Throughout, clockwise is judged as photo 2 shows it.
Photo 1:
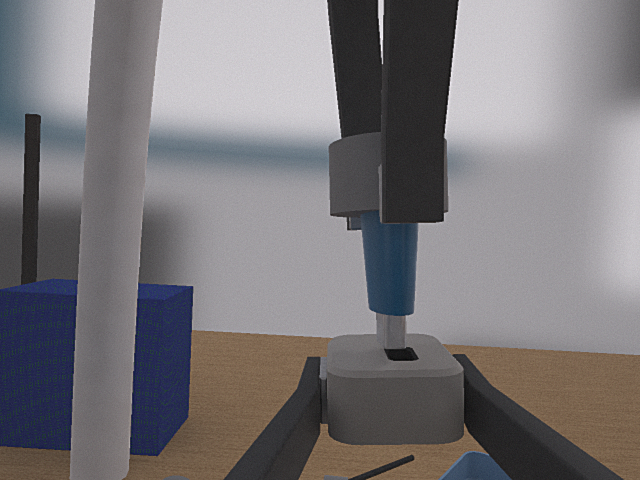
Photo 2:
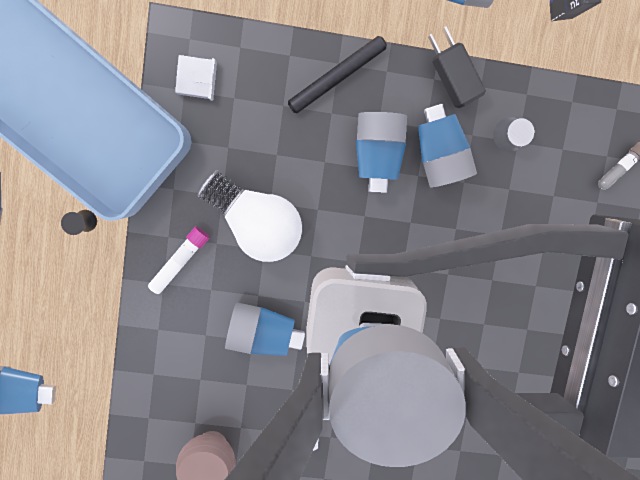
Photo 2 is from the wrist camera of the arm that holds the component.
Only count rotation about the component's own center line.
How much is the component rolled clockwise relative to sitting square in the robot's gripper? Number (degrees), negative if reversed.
+4.5
